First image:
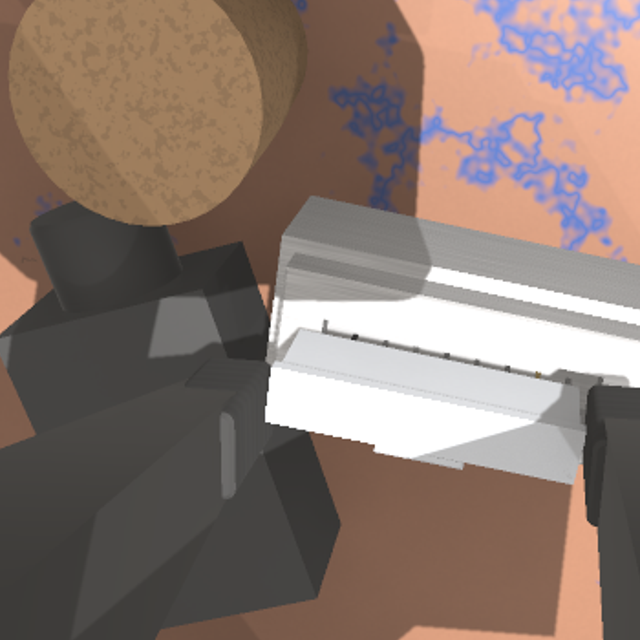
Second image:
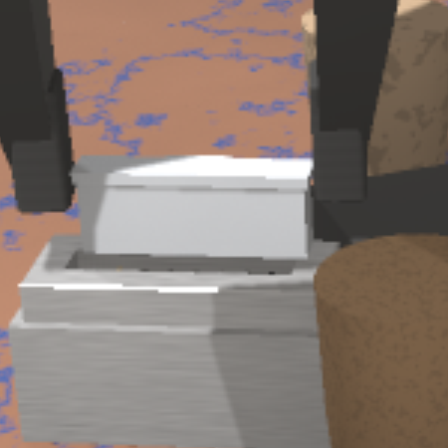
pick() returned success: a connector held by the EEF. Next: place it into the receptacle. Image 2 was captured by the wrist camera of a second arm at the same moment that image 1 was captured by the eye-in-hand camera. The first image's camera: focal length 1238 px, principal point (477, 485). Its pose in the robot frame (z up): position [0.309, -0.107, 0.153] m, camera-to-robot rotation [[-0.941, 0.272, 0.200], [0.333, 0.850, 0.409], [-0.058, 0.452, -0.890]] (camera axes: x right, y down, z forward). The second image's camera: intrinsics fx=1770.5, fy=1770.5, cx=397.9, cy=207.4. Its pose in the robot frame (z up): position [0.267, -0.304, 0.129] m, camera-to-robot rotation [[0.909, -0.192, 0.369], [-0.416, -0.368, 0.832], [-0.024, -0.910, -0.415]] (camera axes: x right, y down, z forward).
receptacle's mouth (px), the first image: (459, 374)
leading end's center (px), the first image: (435, 381)
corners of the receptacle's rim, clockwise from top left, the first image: (323, 319), (604, 377), (590, 427), (315, 370)
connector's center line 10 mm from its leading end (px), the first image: (428, 411)
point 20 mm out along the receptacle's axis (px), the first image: (446, 437)
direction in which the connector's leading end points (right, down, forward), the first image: [0.06, -0.45, 0.89]
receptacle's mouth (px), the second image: (181, 261)
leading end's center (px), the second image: (198, 248)
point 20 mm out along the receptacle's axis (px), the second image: (172, 148)
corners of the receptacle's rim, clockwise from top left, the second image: (76, 249), (298, 254), (291, 275), (64, 269)
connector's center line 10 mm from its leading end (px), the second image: (194, 192)
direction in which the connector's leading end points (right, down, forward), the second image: [0.02, 0.91, 0.41]
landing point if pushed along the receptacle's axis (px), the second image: (199, 260)
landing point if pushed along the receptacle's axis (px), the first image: (437, 374)

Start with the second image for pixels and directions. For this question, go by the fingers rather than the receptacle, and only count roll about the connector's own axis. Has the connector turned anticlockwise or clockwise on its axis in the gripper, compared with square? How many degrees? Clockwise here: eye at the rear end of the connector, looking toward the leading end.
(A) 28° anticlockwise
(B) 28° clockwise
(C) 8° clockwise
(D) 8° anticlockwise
C
